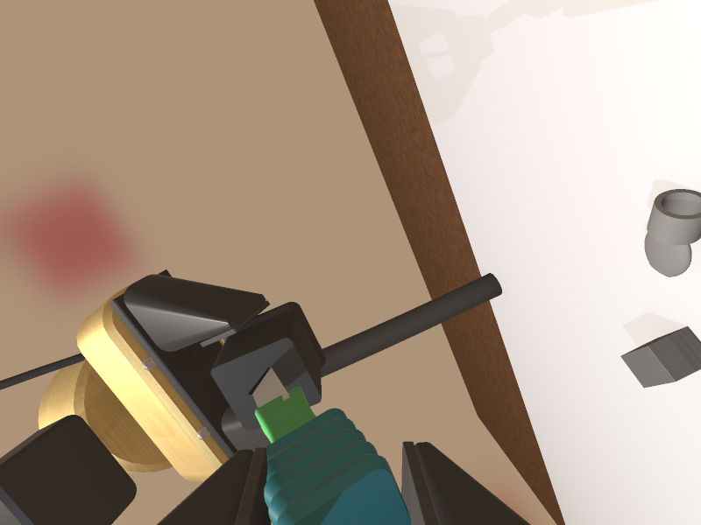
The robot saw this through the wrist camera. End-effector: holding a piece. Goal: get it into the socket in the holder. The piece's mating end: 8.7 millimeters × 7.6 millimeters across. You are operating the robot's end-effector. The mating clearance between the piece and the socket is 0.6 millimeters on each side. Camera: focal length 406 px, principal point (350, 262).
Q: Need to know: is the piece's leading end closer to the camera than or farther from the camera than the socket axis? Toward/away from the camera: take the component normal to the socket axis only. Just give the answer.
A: closer
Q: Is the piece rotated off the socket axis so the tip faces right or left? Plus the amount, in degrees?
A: 15° left
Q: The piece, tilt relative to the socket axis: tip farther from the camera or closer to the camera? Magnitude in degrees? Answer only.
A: 16° farther
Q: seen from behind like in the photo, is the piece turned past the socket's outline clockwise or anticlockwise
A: clockwise
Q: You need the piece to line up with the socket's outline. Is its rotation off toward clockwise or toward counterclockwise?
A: It's off toward clockwise.
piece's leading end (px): (268, 382)
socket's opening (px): (267, 386)
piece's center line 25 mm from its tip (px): (288, 420)
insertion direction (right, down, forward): [-0.07, -0.27, 0.96]
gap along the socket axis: 1 mm
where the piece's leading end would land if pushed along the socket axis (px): (268, 380)
